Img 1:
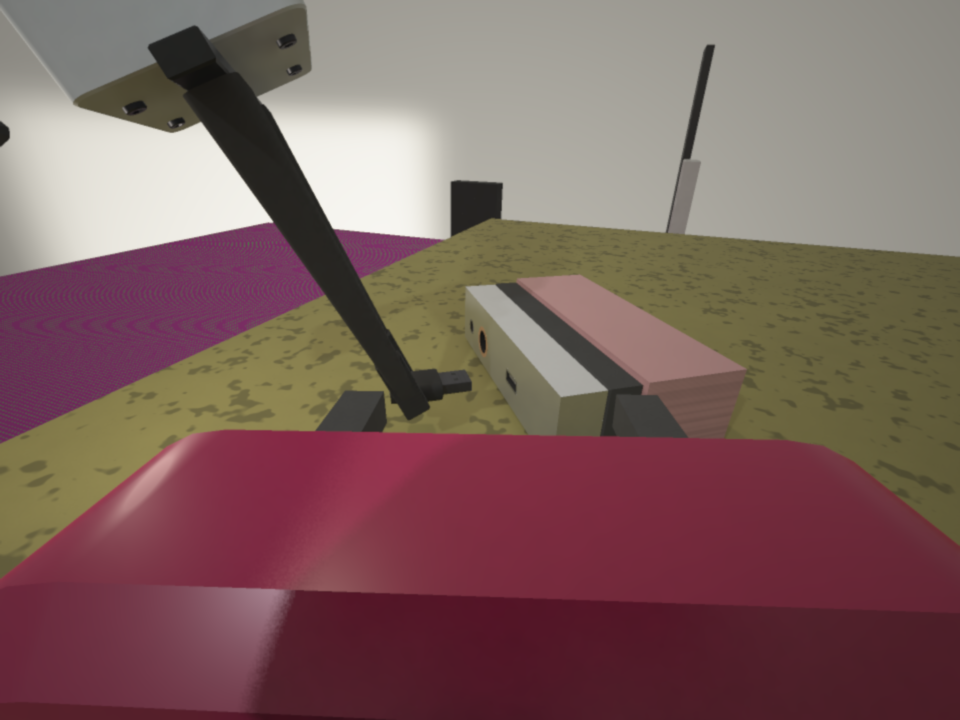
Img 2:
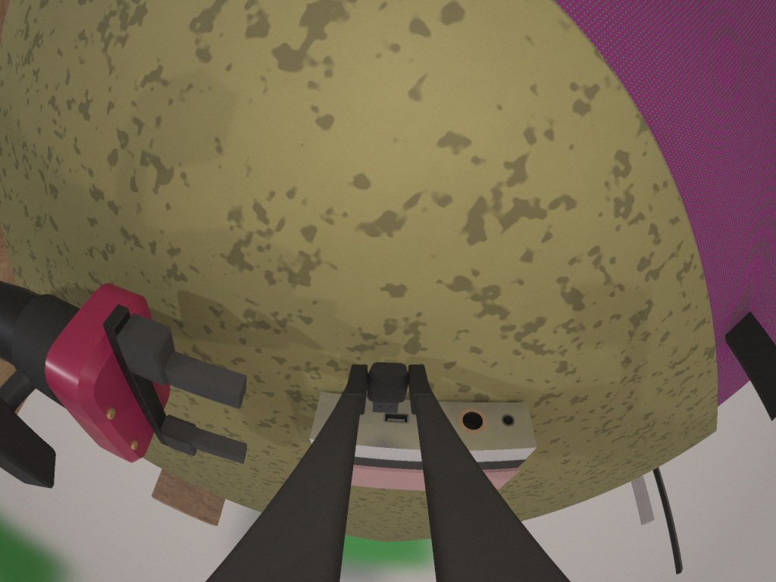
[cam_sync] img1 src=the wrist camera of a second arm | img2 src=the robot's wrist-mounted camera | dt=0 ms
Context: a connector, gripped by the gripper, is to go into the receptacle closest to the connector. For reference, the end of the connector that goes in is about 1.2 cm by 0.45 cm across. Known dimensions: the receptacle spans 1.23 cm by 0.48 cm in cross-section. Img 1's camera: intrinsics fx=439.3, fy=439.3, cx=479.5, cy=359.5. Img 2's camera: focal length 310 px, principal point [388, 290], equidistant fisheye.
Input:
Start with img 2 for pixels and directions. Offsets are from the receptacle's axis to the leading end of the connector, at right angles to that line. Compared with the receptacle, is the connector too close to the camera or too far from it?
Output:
Too close
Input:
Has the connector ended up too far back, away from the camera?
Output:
No
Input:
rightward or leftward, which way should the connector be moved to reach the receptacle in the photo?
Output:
rightward
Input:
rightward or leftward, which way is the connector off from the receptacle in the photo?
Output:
leftward
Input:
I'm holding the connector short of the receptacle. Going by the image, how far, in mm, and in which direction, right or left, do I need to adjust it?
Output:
6 mm, right
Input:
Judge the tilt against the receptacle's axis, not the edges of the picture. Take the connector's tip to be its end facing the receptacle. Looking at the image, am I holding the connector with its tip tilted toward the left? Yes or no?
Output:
Yes
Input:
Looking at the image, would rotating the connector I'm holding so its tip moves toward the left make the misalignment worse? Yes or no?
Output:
Yes
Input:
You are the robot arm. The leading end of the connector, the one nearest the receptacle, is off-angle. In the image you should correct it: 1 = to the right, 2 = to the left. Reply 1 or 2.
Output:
1
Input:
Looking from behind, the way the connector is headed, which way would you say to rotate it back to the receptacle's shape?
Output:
Clockwise.
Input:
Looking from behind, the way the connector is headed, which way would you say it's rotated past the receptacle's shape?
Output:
Counterclockwise.
